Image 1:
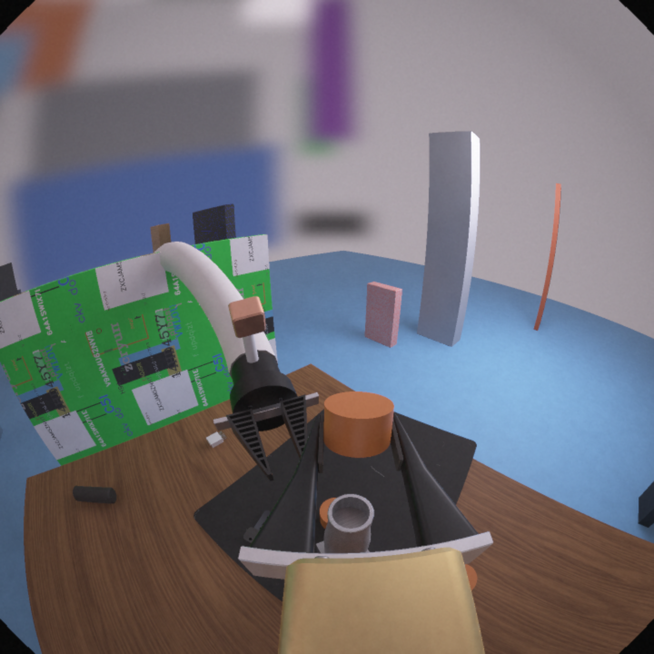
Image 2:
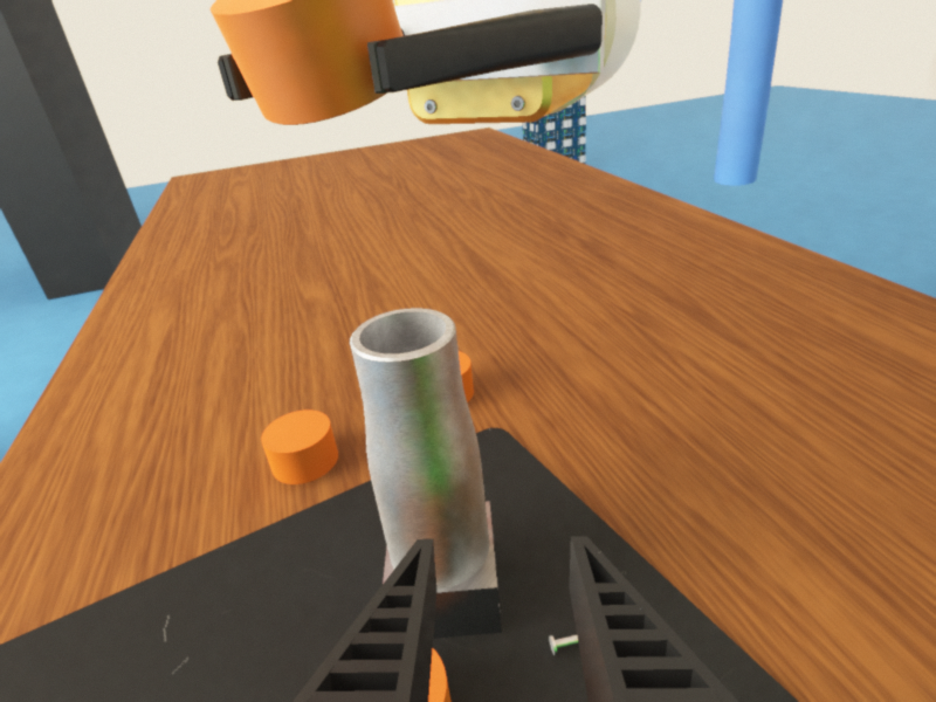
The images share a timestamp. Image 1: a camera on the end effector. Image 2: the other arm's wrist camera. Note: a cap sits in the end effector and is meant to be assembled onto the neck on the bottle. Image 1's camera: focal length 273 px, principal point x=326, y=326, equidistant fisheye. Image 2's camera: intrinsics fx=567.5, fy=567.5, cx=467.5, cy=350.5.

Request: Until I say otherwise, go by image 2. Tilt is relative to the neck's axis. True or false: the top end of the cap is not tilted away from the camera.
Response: True
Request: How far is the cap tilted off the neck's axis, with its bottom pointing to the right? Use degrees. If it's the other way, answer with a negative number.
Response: 10.9
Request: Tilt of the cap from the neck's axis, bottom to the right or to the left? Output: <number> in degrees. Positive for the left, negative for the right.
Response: -10.9
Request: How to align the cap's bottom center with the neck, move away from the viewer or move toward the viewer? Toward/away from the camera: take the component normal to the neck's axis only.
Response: away
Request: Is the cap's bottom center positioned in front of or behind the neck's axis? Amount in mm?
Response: in front, 8 mm
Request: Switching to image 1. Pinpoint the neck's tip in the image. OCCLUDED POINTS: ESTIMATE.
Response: x=350, y=512
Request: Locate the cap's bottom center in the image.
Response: x=356, y=439
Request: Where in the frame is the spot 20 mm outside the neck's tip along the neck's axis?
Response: x=352, y=499
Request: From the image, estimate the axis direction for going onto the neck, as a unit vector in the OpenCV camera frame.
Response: [0.01, 0.91, 0.41]
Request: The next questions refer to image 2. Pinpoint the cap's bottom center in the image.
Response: x=336, y=86
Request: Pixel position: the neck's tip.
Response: x=402, y=331
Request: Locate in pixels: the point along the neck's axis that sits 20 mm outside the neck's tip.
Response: x=392, y=272
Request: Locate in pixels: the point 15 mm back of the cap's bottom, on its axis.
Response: x=309, y=17
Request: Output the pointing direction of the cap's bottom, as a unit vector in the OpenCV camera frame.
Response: [0.23, 0.67, 0.71]
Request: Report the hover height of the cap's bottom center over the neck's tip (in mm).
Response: 72 mm
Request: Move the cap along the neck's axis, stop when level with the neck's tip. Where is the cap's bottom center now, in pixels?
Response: x=386, y=346
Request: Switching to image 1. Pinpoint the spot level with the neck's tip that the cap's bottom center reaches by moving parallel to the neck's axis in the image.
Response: x=350, y=501
